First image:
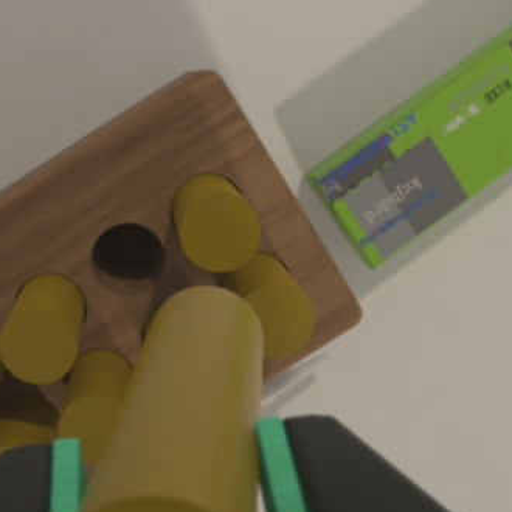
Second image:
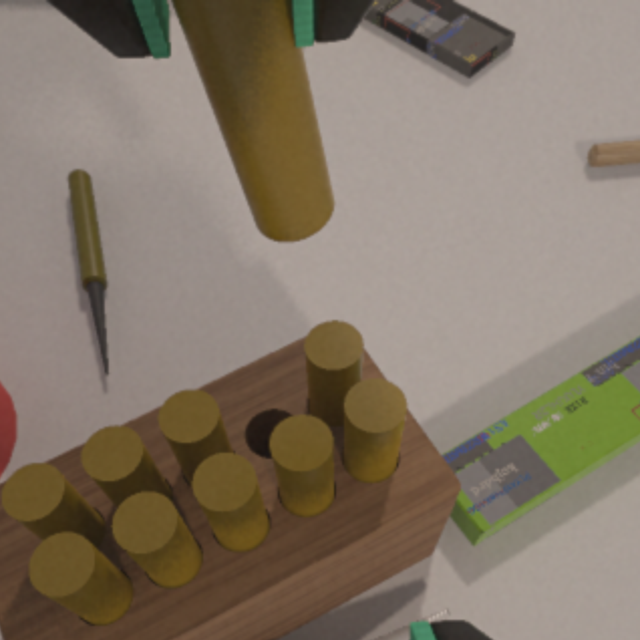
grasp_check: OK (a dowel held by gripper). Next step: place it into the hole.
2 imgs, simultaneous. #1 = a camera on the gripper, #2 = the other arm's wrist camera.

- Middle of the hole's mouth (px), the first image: (128, 259)
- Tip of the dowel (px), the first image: (206, 340)
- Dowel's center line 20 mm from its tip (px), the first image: (189, 423)
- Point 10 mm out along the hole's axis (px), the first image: (128, 272)
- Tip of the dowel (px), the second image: (293, 209)
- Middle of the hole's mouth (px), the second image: (272, 433)
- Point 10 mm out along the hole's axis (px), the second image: (268, 410)
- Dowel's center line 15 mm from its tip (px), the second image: (266, 116)
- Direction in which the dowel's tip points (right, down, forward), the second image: [0.22, 0.35, 0.91]
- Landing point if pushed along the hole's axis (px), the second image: (310, 419)
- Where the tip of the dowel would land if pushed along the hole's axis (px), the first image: (176, 236)

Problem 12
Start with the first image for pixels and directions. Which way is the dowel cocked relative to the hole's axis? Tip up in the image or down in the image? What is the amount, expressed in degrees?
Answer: 3° up

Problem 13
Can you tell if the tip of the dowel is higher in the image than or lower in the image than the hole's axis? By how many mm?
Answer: 3.9 mm higher

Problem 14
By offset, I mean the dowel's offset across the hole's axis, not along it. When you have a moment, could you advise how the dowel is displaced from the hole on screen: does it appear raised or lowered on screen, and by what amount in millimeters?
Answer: Raised, 3.9 mm

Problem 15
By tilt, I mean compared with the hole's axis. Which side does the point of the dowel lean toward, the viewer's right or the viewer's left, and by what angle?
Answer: The viewer's right, 9°

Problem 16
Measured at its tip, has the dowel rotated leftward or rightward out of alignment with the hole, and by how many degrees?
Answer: Rightward, 9°

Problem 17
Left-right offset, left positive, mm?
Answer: -8.1 mm

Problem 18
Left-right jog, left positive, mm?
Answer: 8.1 mm
